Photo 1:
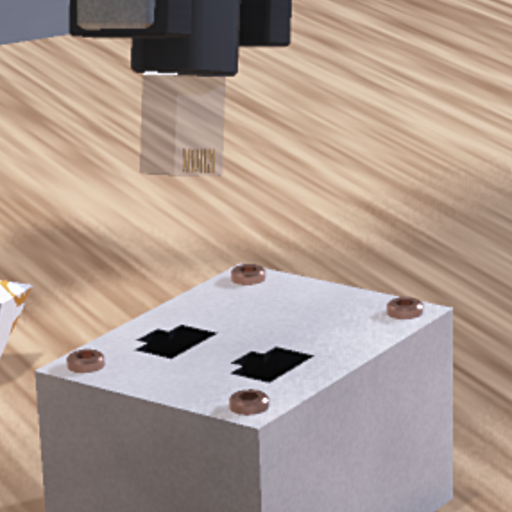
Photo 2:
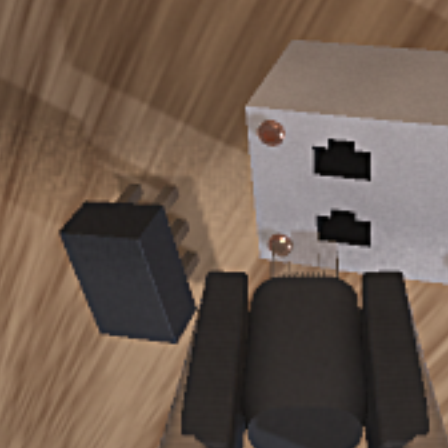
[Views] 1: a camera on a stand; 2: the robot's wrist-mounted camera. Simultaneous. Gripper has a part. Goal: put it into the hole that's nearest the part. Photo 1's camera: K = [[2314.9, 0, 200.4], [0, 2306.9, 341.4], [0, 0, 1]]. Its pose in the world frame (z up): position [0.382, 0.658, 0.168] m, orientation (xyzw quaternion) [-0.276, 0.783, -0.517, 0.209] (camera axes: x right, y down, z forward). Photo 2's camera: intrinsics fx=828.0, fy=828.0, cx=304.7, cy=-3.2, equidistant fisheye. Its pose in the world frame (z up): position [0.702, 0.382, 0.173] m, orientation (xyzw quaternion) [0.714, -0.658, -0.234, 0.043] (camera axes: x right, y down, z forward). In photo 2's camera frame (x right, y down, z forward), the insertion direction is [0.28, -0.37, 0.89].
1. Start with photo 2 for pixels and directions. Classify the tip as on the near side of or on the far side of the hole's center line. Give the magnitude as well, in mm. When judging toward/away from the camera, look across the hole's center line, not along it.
2.4 mm to the far side

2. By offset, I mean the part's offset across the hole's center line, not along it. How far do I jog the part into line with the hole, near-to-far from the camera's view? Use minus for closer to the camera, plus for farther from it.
-2.4 mm

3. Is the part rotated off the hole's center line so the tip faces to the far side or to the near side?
Far side

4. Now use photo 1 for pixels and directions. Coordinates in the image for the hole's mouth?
(176, 341)

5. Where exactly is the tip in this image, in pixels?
(181, 175)

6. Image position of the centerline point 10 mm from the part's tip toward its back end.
(183, 108)

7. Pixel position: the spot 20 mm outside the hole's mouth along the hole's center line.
(170, 219)

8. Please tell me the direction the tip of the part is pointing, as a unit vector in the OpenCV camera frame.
[-0.03, 1.00, 0.09]

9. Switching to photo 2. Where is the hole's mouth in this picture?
(341, 163)

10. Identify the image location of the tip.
(304, 255)

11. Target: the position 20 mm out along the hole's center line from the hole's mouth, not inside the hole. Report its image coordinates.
(315, 220)

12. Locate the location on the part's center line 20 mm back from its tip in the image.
(304, 320)

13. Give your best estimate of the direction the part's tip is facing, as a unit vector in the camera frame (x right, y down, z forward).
[0.00, -0.26, 0.97]

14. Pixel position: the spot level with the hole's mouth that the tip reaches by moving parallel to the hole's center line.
(341, 173)

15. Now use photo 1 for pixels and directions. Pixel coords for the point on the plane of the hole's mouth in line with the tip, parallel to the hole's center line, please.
(189, 344)

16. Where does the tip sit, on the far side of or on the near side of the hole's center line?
Near side

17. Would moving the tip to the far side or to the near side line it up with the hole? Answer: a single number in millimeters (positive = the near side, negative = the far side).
-1.7
